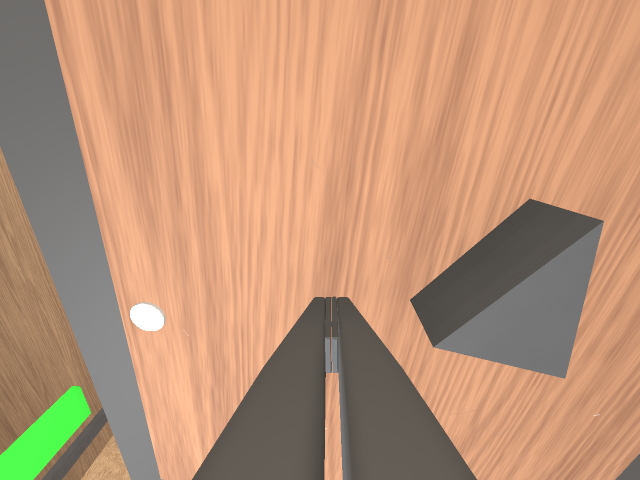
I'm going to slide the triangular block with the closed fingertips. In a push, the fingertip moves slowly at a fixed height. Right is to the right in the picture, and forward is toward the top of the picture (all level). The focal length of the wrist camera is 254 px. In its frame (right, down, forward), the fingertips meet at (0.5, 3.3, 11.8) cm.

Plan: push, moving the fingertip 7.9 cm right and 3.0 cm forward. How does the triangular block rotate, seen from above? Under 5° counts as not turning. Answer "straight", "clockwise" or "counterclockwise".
clockwise

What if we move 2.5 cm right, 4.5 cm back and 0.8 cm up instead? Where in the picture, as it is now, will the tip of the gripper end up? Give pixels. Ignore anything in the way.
(380, 397)
